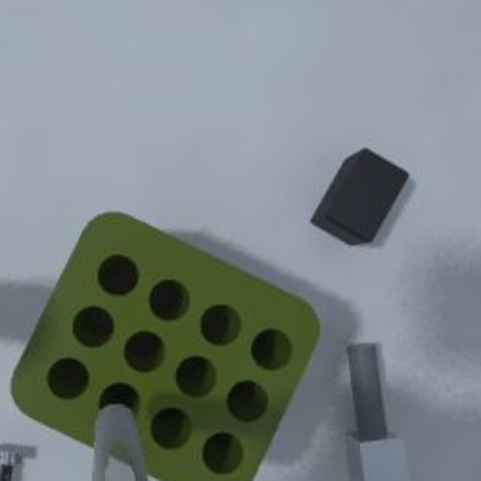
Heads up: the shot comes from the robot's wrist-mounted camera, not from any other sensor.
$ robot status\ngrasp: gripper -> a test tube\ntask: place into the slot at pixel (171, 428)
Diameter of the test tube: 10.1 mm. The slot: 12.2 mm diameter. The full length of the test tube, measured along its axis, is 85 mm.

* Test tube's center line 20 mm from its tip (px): (117, 444)
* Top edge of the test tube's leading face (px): (115, 405)
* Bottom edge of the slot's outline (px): (171, 449)
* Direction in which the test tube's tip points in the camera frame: [-0.06, 0.04, 1.00]
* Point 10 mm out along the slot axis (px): (173, 437)
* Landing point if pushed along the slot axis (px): (117, 405)

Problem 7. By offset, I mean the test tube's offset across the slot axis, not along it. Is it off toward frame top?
Yes

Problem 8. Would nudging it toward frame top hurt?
Yes

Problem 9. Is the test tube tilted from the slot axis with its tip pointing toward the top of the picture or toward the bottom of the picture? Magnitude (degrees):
0 deg
